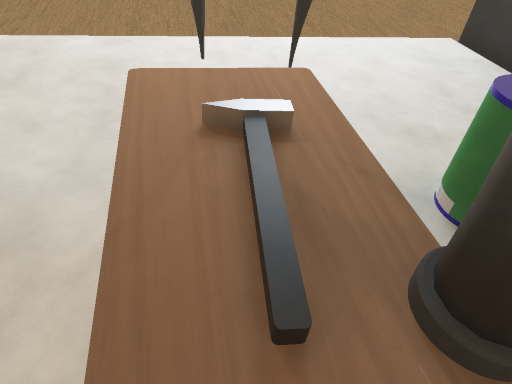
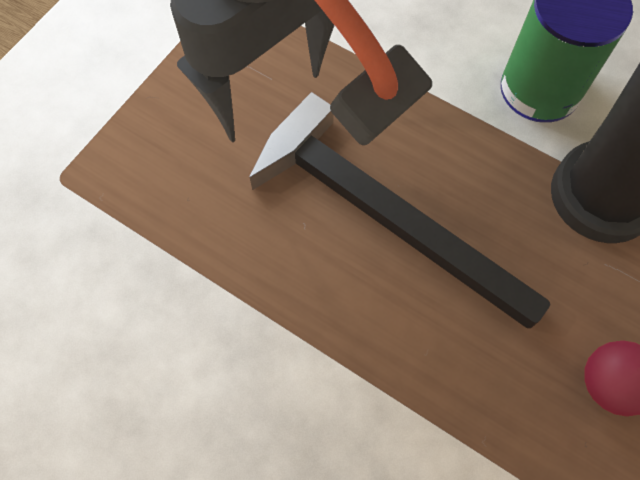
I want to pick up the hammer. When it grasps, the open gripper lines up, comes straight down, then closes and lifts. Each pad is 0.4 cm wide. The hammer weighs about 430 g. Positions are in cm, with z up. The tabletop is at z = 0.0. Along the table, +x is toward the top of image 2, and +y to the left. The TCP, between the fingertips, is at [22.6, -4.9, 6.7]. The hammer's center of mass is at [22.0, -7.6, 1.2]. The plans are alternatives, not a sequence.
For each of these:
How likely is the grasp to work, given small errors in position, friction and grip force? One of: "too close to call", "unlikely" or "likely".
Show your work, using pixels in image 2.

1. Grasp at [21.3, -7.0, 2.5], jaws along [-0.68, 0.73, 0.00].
Open fingertips: [266, 179] and [340, 119]
Their height above the table: 2.5 cm
Way in: clear.
Between the pads: nothing. They close 0.3 cm to the side of it.
Answer: unlikely

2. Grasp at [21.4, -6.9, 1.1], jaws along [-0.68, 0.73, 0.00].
Open fingertips: [265, 185] and [338, 126]
Their height above the table: 1.1 cm
Way in: clear.
The fingers overlap it by 0.8 cm from their tips.
Width at the pads: 2.2 cm
Once gripped, the pads press on it about 5° from head-on.
Weight: about 430 g
Center of mass: [310, 149], 0.1 cm horizontally from the middle of where it's gripped
The pads can hold that.
Answer: likely

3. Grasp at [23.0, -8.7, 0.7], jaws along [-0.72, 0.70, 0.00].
Open fingertips: [289, 172] and [355, 112]
Their height above the table: 0.7 cm
Way in: clear.
The fingers overlap it by 1.2 cm from their tips.
Width at the pads: 2.2 cm
Once gripped, the pads press on it head-on.
Weight: about 430 g
Center of mass: [310, 149], 0.1 cm horizontally from the middle of where it's gripped
The pads can hold that.
Answer: likely

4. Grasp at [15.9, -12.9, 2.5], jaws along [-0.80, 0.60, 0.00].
Open fingertips: [344, 245] and [404, 169]
Their height above the table: 2.5 cm
Way in: clear.
Between the pads: nothing. They close 0.6 cm short of it.
Answer: unlikely

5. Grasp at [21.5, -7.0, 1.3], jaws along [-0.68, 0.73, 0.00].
Open fingertips: [267, 184] and [339, 125]
Their height above the table: 1.3 cm
Way in: clear.
The fingers overlap it by 0.6 cm from their tips.
Width at the pads: 2.8 cm
Once gripped, the pads press on it about 5° from head-on.
Weight: about 430 g
Center of mass: [310, 149], 0.1 cm horizontally from the middle of where it's gripped
The pads can hold that.
Answer: likely

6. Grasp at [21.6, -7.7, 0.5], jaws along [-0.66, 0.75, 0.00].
Open fingertips: [274, 185] and [347, 129]
Their height above the table: 0.5 cm
Way in: clear.
The fingers overlap it by 1.3 cm from their tips.
Width at the pads: 2.3 cm
Once gripped, the pads press on it about 10° from head-on.
Weight: about 430 g
Center of mass: [310, 149], 0.4 cm horizontally from the middle of where it's gripped
The pads can hold that.
Answer: likely

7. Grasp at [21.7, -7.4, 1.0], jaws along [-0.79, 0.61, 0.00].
Open fingertips: [278, 189] and [337, 120]
Their height above the table: 1.0 cm
Way in: clear.
The fingers overlap it by 0.9 cm from their tips.
Width at the pads: 2.1 cm
Once gripped, the pads press on it head-on.
Weight: about 430 g
Center of mass: [310, 149], 0.3 cm horizontally from the middle of where it's gripped
The pads can hold that.
Answer: likely

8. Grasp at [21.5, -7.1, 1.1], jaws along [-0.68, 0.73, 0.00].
Open fingertips: [268, 184] and [340, 125]
Their height above the table: 1.1 cm
Way in: clear.
The fingers overlap it by 0.8 cm from their tips.
Width at the pads: 2.2 cm
Once gripped, the pads press on it about 5° from head-on.
Weight: about 430 g
Center of mass: [310, 149], 0.1 cm horizontally from the middle of where it's gripped
The pads can hold that.
Answer: likely
